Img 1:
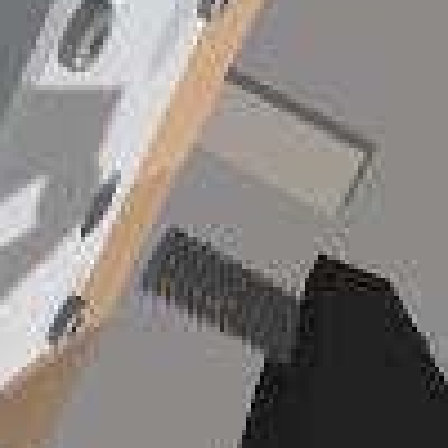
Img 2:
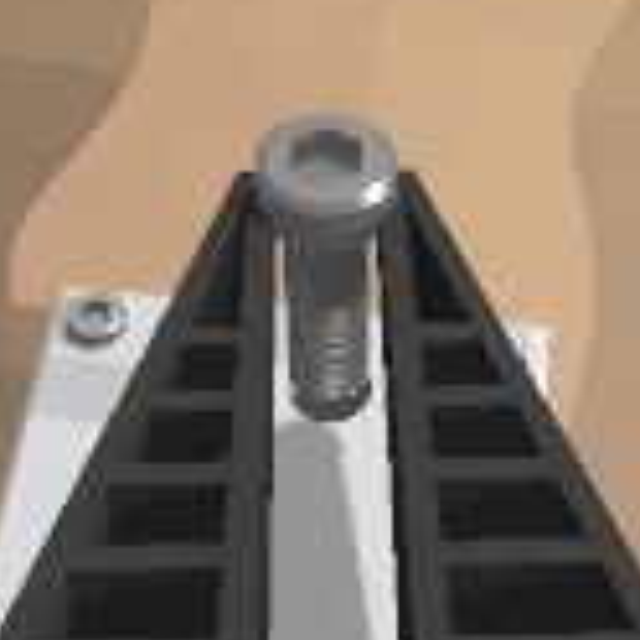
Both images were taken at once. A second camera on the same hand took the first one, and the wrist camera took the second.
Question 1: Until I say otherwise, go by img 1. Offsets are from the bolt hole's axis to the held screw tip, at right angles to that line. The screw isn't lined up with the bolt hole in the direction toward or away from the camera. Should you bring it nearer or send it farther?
Farther

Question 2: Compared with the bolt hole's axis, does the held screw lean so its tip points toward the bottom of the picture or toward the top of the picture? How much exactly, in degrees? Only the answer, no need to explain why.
0°

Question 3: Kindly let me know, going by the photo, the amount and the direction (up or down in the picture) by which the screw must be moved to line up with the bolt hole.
Up, 2.1 mm
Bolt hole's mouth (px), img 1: (100, 204)
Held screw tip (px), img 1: (157, 257)
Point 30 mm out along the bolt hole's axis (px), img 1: (345, 337)
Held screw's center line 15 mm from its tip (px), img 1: (282, 325)
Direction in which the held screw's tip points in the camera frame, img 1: [-0.88, -0.47, 0.09]
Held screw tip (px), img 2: (328, 370)
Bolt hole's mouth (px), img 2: (329, 387)
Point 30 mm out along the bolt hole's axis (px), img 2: (326, 184)
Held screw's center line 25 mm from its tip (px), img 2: (326, 193)
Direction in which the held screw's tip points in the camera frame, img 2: [0.01, 0.72, 0.69]
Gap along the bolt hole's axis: 8.8 mm
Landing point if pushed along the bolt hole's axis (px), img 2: (329, 425)
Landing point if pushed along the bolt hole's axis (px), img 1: (84, 217)
